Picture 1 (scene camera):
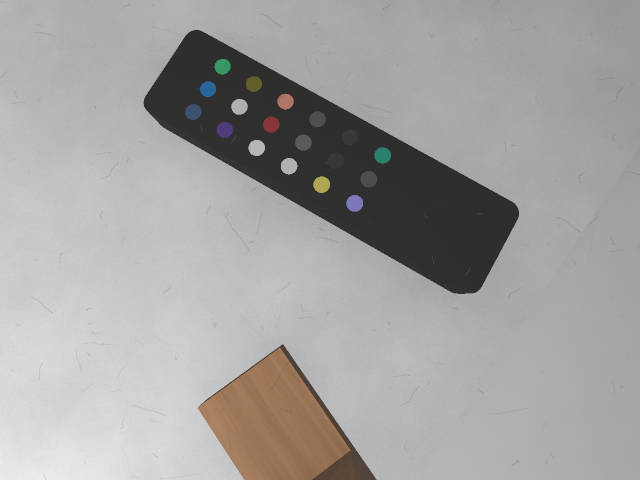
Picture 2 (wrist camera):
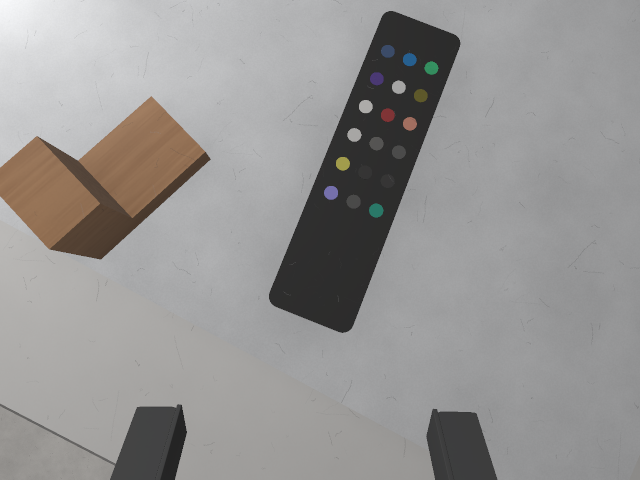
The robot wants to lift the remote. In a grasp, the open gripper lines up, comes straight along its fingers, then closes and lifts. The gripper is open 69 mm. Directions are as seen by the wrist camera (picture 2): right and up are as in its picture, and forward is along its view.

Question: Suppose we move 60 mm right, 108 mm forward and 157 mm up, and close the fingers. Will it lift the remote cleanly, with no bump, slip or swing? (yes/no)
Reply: no

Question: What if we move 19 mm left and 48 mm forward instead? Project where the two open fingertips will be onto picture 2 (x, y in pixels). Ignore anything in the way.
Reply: [170, 373] and [352, 376]

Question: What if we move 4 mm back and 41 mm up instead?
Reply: [180, 274] and [432, 279]

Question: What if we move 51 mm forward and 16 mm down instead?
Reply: [221, 411] and [399, 414]

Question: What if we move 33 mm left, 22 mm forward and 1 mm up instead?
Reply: [101, 391] and [314, 395]
